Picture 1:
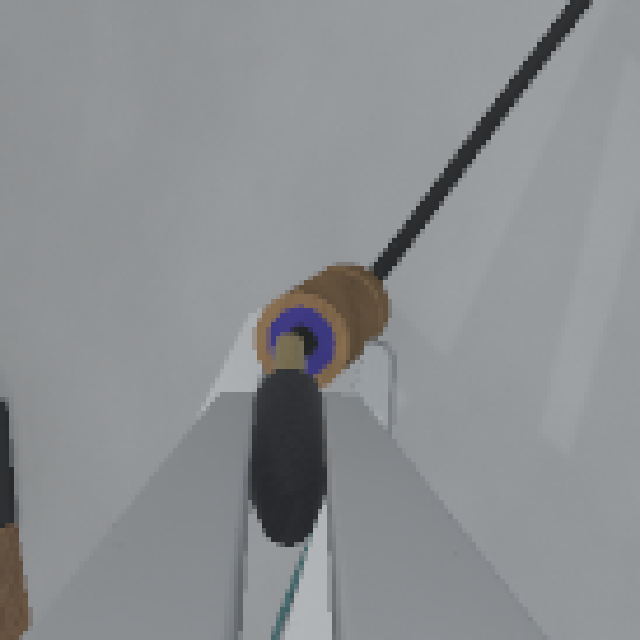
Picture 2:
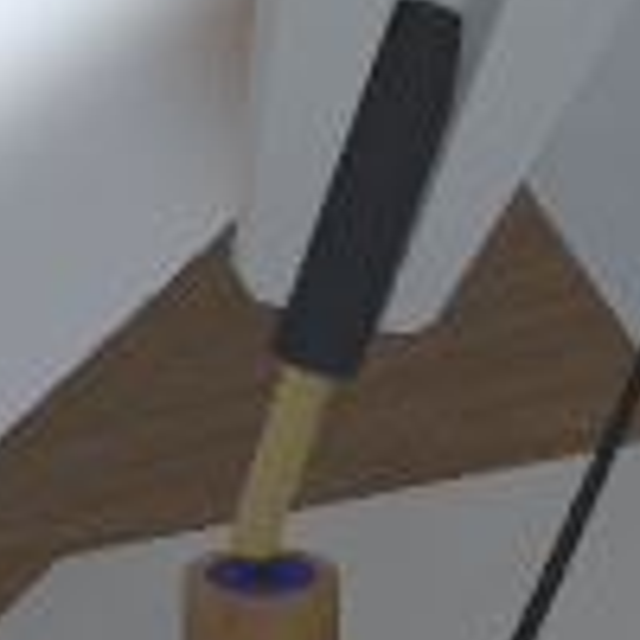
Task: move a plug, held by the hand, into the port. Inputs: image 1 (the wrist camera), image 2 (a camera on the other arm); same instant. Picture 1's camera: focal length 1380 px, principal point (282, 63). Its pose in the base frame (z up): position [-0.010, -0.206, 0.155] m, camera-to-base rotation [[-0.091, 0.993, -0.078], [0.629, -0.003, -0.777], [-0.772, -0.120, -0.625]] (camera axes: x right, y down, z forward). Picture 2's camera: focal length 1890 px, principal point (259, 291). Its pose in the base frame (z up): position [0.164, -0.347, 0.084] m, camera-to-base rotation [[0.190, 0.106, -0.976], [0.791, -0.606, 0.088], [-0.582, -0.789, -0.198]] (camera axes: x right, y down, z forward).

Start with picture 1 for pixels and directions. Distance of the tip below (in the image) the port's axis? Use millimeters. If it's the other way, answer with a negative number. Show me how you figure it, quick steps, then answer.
Tip at (289, 345), port at (301, 341)
Gap along the axis ≈ 2.1 mm
Pushed straight in, it lands at (293, 342)
Its miss has a component of 0.9 px down in the image
Scale that way ≈ 7.47 px/mm
Offset = 0.9 / 7.47 = 0.1 mm
Answer: 0.1

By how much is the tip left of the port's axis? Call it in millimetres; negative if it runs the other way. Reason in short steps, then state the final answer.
Tip at (289, 345), port at (301, 341)
Gap along the axis ≈ 2.1 mm
Pushed straight in, it lands at (293, 342)
Its miss has a component of 7.4 px left
Scale that way ≈ 7.23 px/mm
Offset = 7.4 / 7.23 = 1.0 mm
Answer: 1.0

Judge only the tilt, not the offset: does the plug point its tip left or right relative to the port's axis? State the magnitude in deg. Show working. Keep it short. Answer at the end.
Tip at (289, 345)
30 mm back along its center line: (288, 443)
If it were straight, that would be at (214, 401)
The difference has a component of 69.9 px right
At about 8.62 px/mm, that's 69.9 / 8.62 = 8.1 mm
Its rear end leans asin(8.1 / 30) = 16° that way, so its tip points left
Answer: 16° left

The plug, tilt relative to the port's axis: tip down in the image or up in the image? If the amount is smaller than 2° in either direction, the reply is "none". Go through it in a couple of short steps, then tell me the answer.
Tip at (289, 345)
30 mm back along its center line: (288, 443)
If it were straight, that would be at (214, 401)
The difference has a component of 39.3 px down in the image
At about 8.98 px/mm, that's 39.3 / 8.98 = 4.4 mm
Its rear end leans asin(4.4 / 30) = 8° that way, so its tip points up in the image
Answer: Up

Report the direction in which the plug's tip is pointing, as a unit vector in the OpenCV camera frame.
[0.01, -0.16, 0.99]

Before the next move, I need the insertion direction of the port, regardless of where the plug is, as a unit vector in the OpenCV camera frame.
[0.28, -0.01, 0.96]

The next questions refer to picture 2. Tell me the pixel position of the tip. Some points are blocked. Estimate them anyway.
(249, 552)

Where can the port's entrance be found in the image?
(260, 574)

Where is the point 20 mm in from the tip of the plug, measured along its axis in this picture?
(322, 335)

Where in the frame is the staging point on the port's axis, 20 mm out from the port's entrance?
(260, 343)

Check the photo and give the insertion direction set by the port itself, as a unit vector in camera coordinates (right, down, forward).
[0.00, 0.98, 0.22]

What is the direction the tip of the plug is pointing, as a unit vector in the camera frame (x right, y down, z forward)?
[-0.30, 0.91, 0.28]

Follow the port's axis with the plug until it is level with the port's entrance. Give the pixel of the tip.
(249, 575)
